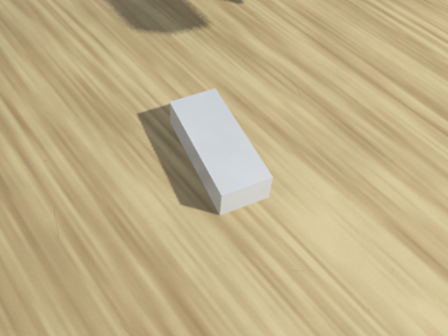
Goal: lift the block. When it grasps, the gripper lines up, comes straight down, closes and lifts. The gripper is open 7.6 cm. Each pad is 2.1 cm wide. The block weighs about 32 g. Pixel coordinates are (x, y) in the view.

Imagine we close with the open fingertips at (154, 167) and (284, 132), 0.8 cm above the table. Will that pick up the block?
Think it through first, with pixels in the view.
Way in: clear.
The fingers overlap it by 1.0 cm from their tips.
Width at the pads: 2.8 cm
Once gripped, the pads press on it head-on.
Weight: about 32 g
Center of mass: (217, 147), 0.1 cm horizontally from the middle of where it's gripped
The pads can hold that.
Answer: Yes
